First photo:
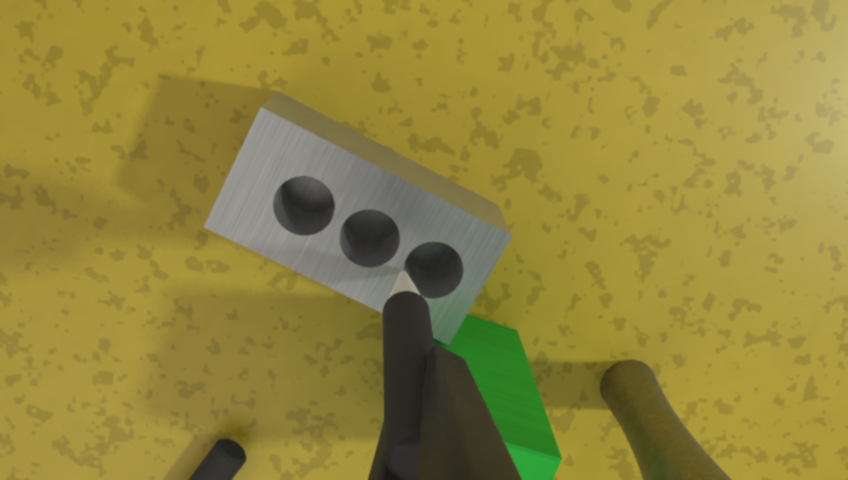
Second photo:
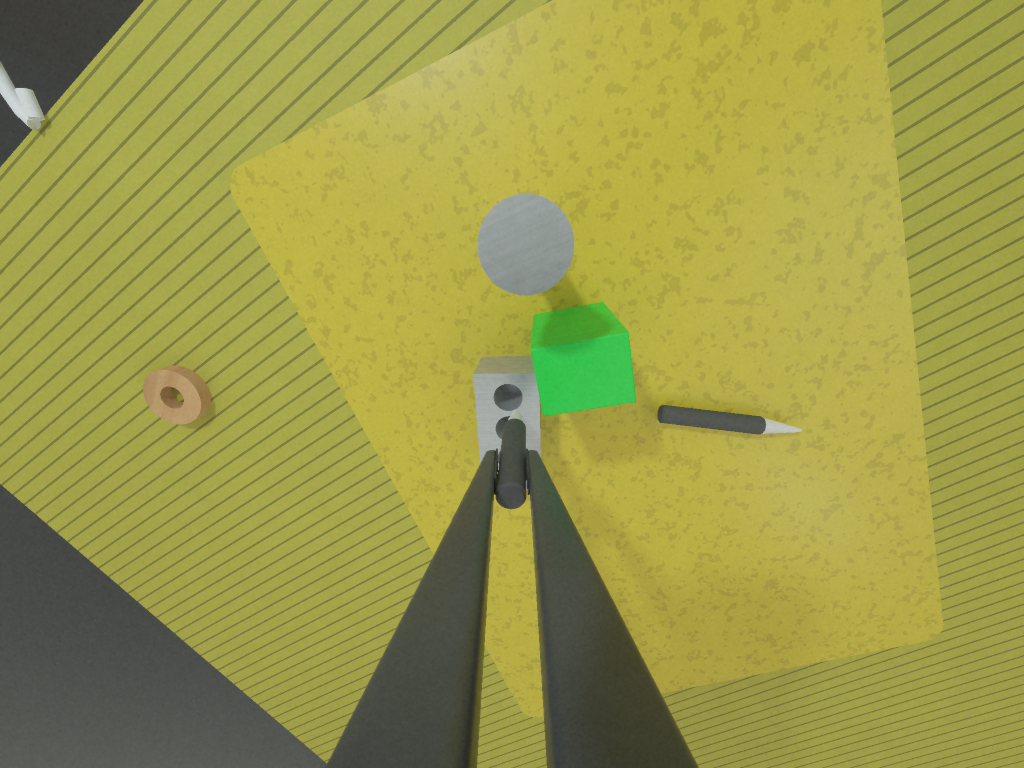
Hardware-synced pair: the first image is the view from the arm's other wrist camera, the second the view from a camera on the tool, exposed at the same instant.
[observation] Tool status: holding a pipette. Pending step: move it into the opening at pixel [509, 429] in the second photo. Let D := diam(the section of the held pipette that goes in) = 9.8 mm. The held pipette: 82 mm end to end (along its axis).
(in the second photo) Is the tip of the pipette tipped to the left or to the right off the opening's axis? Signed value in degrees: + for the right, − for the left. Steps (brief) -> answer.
Tip at (515, 410)
50 mm back along its center line: (513, 454)
If it were straight, that would be at (508, 458)
The difference has a component of 3.5 px to the right
At about 2.39 px/mm, that's 3.5 / 2.39 = 1.5 mm
Its rear end leans asin(1.5 / 50) = 2° that way, so its tip points to the left
Answer: -2
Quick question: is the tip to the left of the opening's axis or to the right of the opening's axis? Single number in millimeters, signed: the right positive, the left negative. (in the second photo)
1.8
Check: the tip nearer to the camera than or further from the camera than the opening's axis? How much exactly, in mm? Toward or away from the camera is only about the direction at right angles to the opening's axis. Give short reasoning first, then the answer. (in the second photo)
The second photo: tip at (515, 410), opening at (509, 429)
The first photo: tip at (403, 274), opening at (369, 238)
Let g be the gap along the axis, d the offset away from the second photo's camera, and s the offset to the right in the second photo
s ≈ 1.8 mm
In the second photo it looks -10.0 mm out along the axis: 0.45 g + 0.9 d - 0.01 s = -10.0
In the first photo it looks 8.2 mm out along the axis: 0.29 g - 0.5 d + 0.82 s = 8.2
Solving: g = 2.2 mm, d = -12.2 mm
Answer: Nearer, 12.2 mm
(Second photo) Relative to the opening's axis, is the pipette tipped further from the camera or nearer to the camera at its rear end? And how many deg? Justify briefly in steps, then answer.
If it were straight, the pipette would be seen about 24° from end-on
It's seen about 21° from end-on
Its rear end leans 24 - 21 = 3° nearer to the camera, so its tip points further from the camera
Answer: Nearer, 3°
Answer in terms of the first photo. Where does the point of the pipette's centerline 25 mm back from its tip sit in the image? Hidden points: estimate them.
(406, 314)
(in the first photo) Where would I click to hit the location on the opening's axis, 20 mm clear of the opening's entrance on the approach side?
(367, 263)
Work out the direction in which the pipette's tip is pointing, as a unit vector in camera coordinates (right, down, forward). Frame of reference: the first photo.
[-0.05, -0.34, 0.94]
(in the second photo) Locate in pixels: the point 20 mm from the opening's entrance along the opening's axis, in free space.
(506, 446)
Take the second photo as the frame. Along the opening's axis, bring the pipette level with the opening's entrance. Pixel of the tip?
(515, 409)
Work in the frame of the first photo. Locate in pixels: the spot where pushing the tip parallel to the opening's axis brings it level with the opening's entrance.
(403, 271)
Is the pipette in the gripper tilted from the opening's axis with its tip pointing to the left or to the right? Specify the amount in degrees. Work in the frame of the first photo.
Left, 1°
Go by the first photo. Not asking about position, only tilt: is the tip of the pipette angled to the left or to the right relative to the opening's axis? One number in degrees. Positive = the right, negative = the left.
-1
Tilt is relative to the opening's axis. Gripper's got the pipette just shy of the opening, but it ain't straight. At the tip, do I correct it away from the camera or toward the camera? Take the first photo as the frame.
Away
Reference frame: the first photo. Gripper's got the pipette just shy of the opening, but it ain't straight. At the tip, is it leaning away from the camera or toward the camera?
Toward
